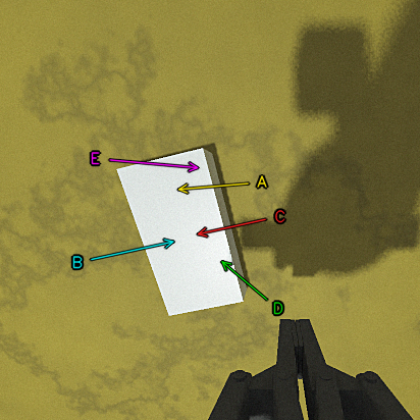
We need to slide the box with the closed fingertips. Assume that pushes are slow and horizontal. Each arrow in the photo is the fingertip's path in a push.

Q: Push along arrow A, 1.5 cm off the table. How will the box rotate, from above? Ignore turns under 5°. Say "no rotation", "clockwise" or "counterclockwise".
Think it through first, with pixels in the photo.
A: The push goes from [248, 183] to [179, 189].
In the photo, it goes mostly left.
The center of mass is at [190, 236].
The push's line passes above the center of mass.
Pushing left, above the center of mass, turns it counterclockwise.
Answer: counterclockwise
